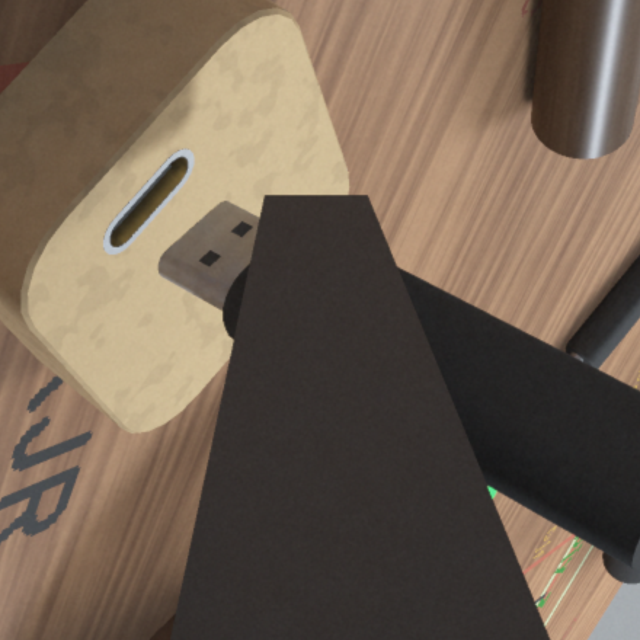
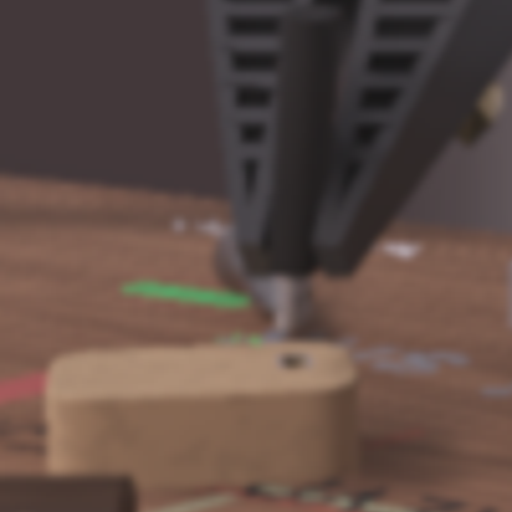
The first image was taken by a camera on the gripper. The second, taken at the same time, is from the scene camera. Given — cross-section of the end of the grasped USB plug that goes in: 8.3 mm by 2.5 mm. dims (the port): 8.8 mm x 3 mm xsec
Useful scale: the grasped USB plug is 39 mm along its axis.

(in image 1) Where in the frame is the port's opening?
[148, 201]
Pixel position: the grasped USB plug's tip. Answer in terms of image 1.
[192, 237]
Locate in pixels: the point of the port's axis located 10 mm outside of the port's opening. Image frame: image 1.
[245, 272]
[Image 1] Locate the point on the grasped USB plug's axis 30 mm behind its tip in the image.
[544, 428]
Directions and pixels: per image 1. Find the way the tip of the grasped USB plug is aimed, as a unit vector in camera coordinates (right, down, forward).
[-0.77, -0.44, 0.46]
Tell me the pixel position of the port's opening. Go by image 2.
[294, 361]
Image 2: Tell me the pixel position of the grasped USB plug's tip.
[294, 322]
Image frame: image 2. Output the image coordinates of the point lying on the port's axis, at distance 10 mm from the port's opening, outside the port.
[293, 282]
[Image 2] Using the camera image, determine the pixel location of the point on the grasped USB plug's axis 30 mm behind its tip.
[307, 87]
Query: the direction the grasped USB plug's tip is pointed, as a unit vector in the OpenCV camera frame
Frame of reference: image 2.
[-0.08, 0.98, 0.16]
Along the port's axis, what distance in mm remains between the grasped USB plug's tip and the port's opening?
4.8 mm
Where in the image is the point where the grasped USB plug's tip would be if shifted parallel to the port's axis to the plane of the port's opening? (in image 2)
[294, 361]
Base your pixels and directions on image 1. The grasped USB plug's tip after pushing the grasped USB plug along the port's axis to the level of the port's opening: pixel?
[146, 203]
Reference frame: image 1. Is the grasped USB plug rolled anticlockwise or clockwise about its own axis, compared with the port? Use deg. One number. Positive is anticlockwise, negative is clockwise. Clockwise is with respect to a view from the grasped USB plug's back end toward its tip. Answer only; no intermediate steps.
-20
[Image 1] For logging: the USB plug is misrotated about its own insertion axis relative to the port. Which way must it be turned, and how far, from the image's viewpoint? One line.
counterclockwise 20 degrees
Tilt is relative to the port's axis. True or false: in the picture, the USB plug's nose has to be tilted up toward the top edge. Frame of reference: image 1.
True
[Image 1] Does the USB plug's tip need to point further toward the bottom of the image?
No
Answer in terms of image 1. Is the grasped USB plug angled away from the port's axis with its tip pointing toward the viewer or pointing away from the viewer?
Away
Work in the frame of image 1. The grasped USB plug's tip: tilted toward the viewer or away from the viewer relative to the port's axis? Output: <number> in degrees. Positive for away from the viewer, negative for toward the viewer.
+3
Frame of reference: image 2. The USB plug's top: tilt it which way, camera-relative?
Away from the camera.
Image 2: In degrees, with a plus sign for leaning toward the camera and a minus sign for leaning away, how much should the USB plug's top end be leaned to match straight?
-6°
